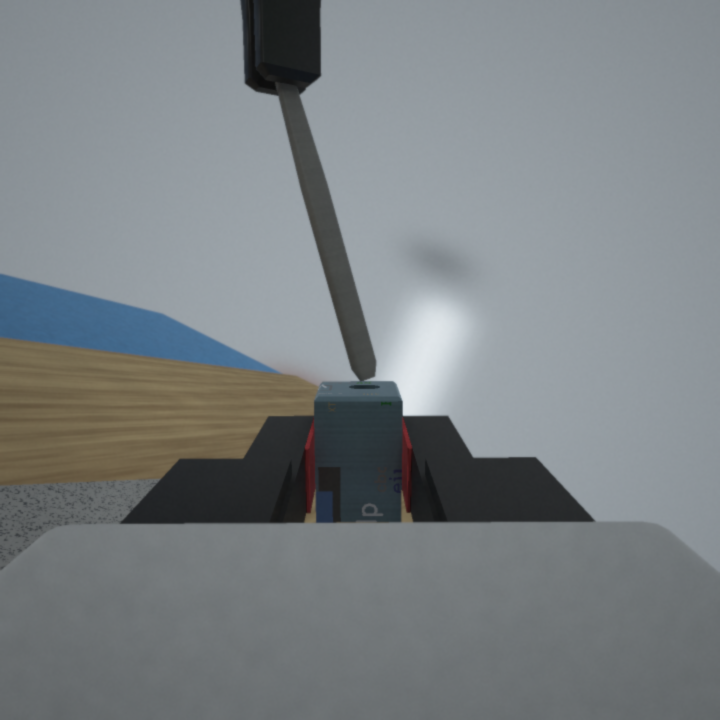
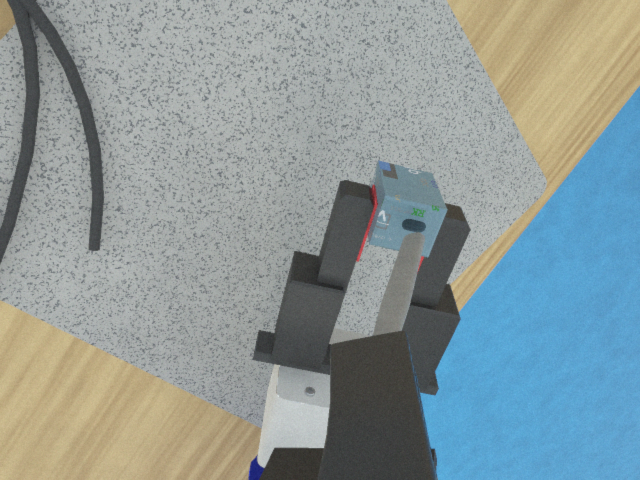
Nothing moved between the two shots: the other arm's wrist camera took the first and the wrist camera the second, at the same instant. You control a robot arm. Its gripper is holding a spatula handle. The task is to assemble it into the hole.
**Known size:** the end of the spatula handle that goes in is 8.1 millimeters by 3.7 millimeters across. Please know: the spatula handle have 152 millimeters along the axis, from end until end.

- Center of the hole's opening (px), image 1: [364, 386]
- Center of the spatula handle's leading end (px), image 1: [367, 378]
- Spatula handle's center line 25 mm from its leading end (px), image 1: [344, 294]
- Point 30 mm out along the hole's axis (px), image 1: [364, 283]
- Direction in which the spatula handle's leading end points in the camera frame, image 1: [0.27, 0.96, 0.08]
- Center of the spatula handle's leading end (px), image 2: [415, 235]
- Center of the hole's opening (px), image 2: [413, 225]
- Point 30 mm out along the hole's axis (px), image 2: [425, 269]
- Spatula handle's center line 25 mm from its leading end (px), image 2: [407, 261]
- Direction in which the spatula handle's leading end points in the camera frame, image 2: [0.26, -0.36, 0.89]
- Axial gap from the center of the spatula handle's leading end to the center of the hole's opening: 3 mm
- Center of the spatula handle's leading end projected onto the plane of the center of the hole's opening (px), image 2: [414, 231]
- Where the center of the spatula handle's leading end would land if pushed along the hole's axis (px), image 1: [367, 388]
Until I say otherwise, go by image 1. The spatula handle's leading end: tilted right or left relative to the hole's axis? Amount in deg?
15 degrees right
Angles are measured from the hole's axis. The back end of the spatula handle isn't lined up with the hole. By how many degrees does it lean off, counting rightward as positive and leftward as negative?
-15°
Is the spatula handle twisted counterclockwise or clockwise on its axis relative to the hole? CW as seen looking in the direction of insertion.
Counterclockwise
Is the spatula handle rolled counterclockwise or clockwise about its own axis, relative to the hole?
Counterclockwise
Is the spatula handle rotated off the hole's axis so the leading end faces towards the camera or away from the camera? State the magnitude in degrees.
4 degrees towards
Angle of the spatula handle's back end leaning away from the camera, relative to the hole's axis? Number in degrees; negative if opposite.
4
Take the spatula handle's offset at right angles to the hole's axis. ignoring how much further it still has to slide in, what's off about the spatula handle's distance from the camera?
it's too close
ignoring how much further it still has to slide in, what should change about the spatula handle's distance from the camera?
make it farther
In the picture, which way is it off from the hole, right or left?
right
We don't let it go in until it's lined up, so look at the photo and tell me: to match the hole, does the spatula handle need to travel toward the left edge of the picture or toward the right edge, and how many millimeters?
Toward the left edge, 1 mm
